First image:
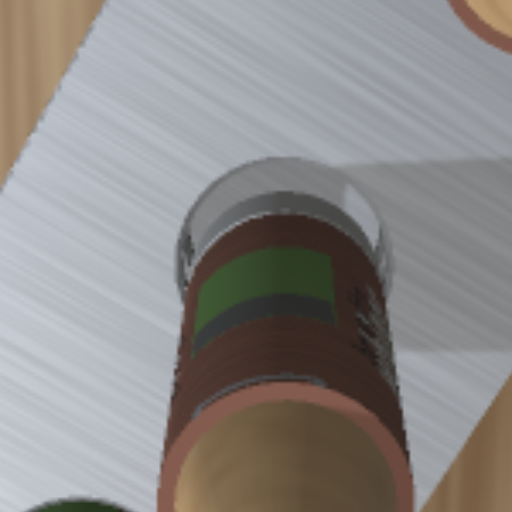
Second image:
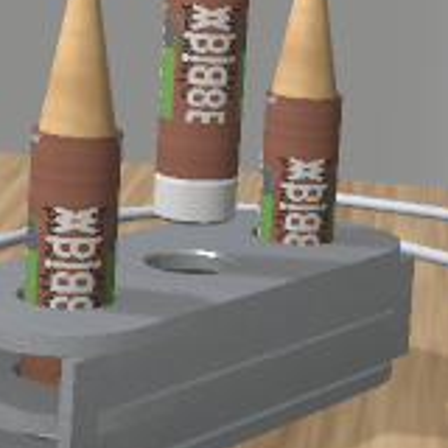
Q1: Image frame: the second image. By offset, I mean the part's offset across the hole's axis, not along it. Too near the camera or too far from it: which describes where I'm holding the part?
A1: Too far from it.
